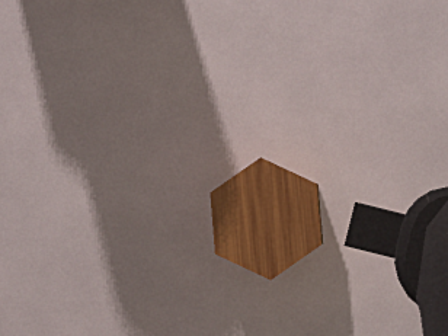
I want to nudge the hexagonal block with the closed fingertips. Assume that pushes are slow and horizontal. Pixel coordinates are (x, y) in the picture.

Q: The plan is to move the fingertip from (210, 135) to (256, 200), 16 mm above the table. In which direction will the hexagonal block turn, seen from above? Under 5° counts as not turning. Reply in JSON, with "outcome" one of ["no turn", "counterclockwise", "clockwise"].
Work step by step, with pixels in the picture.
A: In the picture, it goes mostly down.
The center of mass is at (267, 218).
The push's line passes through the center of mass.
Pushing down, through the center of mass, slides it with almost no turn.
Answer: {"outcome": "no turn"}
